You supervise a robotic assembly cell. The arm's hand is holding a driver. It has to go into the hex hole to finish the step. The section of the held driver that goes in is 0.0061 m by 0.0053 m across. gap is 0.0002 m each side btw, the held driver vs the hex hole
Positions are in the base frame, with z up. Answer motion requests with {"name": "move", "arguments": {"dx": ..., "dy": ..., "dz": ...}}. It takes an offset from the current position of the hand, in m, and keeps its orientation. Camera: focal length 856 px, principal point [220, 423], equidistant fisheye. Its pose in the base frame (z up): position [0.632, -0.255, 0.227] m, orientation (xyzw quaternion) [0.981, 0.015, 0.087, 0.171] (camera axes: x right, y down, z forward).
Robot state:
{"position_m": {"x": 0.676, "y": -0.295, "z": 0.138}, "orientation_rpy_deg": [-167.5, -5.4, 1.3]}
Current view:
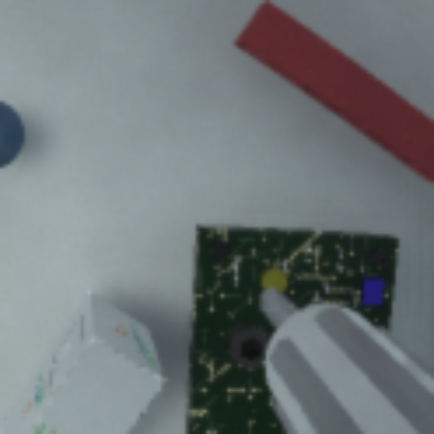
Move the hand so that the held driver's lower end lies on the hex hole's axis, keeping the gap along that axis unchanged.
{"name": "move", "arguments": {"dx": 0.002, "dy": -0.018, "dz": 0.000}}
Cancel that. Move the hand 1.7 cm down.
{"name": "move", "arguments": {"dx": 0.000, "dy": 0.000, "dz": -0.017}}
